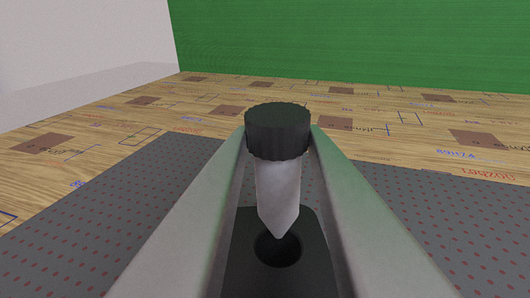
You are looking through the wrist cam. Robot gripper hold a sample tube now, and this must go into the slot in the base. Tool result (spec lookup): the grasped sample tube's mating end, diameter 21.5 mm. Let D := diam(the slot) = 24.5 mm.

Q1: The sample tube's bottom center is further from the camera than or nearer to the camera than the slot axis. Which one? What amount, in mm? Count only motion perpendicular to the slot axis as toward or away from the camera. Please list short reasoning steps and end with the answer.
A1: Bottom at (278, 234), slot at (278, 245)
Gap along the axis ≈ 0.2 mm
Pushed straight in, it lands at (278, 235)
Its miss has a component of 10.1 px further from the camera
Scale that way ≈ 1.5 px/mm
Offset = 10.1 / 1.5 = 6.7 mm
Final answer: Further, 6.7 mm
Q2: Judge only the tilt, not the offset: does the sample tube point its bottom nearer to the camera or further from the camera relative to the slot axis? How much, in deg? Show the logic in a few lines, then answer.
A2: If it were straight, the sample tube would be seen about 41° from end-on
It's seen about 39° from end-on
Its rear end leans 41 - 39 = 2° nearer to the camera, so its bottom points further from the camera
Final answer: Further, 2°
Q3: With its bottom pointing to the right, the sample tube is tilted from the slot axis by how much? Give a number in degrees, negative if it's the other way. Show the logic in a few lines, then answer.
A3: Bottom at (278, 234)
50 mm back along its center line: (277, 160)
If it were straight, that would be at (280, 159)
The difference has a component of 2.9 px to the left
At about 2.2 px/mm, that's 2.9 / 2.2 = 1.3 mm
Its rear end leans asin(1.3 / 50) = 1° that way, so its bottom points to the right
Final answer: +1
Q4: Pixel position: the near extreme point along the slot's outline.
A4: (277, 266)
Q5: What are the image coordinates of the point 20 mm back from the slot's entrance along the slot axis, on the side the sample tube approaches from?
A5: (279, 218)
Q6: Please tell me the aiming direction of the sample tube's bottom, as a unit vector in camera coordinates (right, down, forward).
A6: [0.04, 0.86, 0.52]
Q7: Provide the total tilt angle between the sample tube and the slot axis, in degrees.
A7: 2°
